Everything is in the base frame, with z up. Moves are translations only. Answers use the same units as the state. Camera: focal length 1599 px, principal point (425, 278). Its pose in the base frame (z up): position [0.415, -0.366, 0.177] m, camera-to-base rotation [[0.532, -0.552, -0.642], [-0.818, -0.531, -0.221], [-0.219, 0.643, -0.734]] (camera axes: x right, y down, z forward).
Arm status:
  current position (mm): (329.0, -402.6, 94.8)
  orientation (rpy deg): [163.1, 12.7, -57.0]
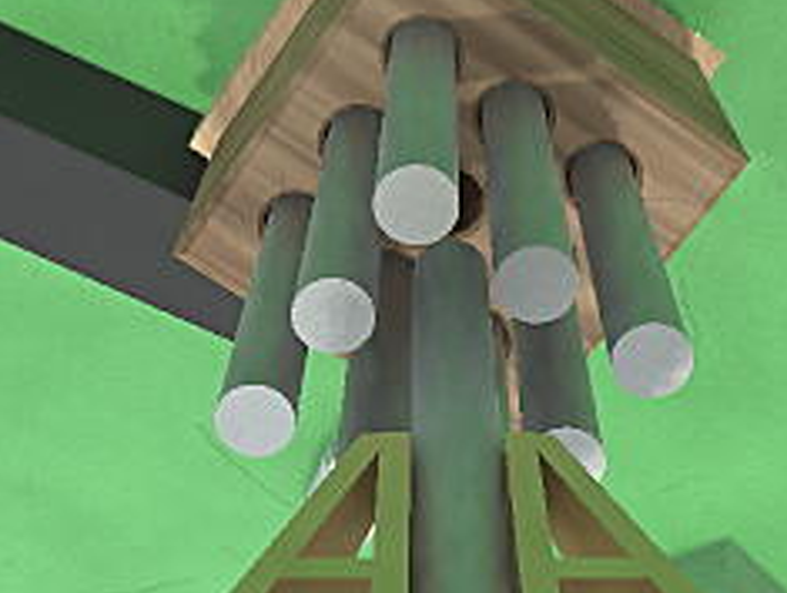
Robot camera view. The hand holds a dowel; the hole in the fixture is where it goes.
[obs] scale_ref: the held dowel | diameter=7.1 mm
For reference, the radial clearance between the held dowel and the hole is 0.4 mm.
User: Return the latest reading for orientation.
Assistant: [163.1, 12.7, -57.0]
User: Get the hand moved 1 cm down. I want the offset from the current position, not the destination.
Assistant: (0.0, 0.0, -10.0)
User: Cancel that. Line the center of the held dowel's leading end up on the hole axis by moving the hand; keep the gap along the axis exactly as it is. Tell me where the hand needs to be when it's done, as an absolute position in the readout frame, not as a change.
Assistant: (326.8, -404.3, 95.7)
